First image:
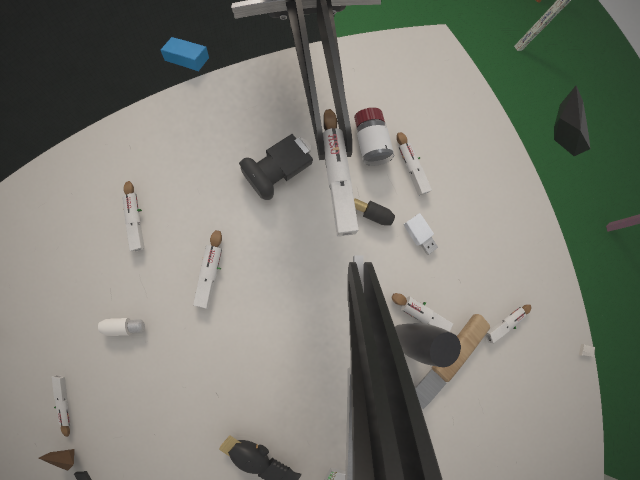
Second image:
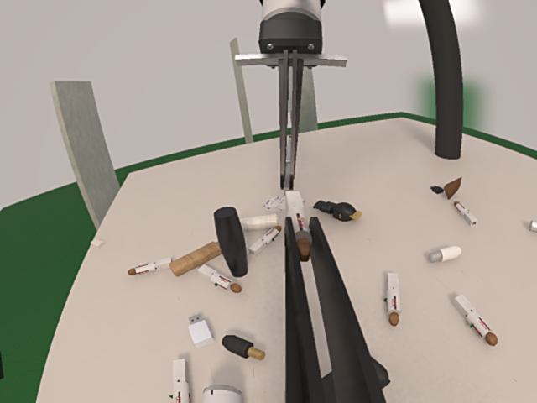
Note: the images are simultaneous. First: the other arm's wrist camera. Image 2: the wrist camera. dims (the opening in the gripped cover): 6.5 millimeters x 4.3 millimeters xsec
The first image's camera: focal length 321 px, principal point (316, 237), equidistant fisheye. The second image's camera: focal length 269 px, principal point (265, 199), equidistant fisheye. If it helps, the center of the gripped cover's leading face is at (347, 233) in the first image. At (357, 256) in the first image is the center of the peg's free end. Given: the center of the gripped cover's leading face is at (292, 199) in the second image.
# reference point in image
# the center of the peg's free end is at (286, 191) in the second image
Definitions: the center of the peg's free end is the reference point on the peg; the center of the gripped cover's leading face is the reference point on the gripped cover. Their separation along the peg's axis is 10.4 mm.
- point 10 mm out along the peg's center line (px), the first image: (357, 234)
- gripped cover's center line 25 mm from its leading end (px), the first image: (339, 181)
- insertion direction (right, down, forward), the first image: [0.00, 0.99, -0.16]
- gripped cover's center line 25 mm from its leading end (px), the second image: (296, 217)
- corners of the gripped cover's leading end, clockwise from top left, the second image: (285, 191), (299, 191), (298, 206), (285, 206)
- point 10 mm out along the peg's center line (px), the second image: (285, 197)
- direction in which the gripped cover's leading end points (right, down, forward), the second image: [-0.01, -0.43, 0.90]
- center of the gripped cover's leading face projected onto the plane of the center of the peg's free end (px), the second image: (292, 192)
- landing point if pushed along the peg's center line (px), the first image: (347, 256)

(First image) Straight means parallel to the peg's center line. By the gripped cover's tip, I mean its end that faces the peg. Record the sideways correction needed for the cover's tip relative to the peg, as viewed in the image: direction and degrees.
Left, 7.2°

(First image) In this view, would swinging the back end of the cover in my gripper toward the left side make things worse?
Yes

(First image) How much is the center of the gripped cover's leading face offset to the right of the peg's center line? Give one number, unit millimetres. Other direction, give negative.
-4.6

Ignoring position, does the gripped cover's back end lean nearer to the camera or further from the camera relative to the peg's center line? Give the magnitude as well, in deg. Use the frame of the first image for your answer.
nearer, 2.1°

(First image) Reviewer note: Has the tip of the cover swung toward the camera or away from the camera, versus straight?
The tip has swung 2.1° away from the camera.

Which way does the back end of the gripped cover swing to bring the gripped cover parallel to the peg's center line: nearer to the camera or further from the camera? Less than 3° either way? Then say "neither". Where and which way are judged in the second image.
neither

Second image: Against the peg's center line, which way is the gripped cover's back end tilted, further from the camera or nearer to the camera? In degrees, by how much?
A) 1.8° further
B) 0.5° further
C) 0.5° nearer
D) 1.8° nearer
D
